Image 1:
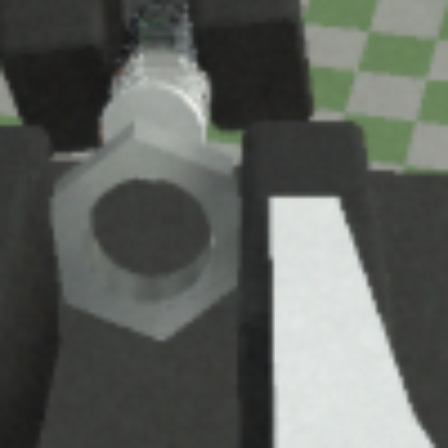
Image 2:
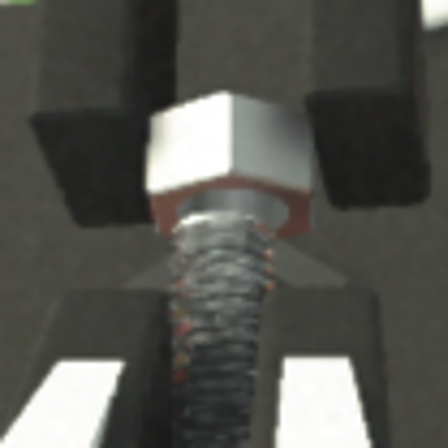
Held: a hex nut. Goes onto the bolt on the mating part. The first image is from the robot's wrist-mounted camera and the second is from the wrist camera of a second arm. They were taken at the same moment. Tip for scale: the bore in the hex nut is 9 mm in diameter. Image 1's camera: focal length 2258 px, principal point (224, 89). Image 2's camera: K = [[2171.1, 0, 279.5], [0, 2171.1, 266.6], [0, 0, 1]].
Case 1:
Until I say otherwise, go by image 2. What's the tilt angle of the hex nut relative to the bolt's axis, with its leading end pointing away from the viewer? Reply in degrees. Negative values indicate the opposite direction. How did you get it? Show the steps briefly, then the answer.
Leading end at (232, 213)
10 mm back along its center line: (233, 102)
If it were straight, that would be at (234, 105)
The difference has a component of 3.4 px toward the viewer
At about 6.43 px/mm, that's 3.4 / 6.43 = 0.5 mm
Its back end leans asin(0.5 / 10) = 3° that way, so its leading end points away from the viewer
Answer: 3
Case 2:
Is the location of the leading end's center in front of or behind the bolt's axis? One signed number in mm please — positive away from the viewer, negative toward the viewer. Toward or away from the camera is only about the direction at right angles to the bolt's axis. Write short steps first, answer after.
Image 2: leading end at (232, 213), bolt at (222, 235)
Image 1: leading end at (152, 216), bolt at (152, 133)
Let g be the gap along the axis, d the offset away from image 2's camera, and s the offset to the right in image 2
s ≈ 0.8 mm
In image 2 it looks 1.7 mm out along the axis: 0.88 g - 0.47 d = 1.7
In image 1 it looks 5.9 mm out along the axis: 0.26 g + 0.9 d + 0.36 s = 5.9
Solving: g = 4.6 mm, d = 4.9 mm
Answer: 4.9
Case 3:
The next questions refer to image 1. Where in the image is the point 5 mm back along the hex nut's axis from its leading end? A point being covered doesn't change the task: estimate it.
(148, 233)
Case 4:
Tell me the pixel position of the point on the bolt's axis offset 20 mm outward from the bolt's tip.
(138, 211)
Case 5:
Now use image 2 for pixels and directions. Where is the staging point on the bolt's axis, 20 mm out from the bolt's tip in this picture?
(225, 15)
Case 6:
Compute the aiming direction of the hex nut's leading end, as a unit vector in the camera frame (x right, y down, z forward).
[0.00, 0.91, -0.41]
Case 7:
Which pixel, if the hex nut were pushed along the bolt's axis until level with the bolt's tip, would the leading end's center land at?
(232, 265)
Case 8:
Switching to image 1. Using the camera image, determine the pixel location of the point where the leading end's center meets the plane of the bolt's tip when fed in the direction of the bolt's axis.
(155, 198)
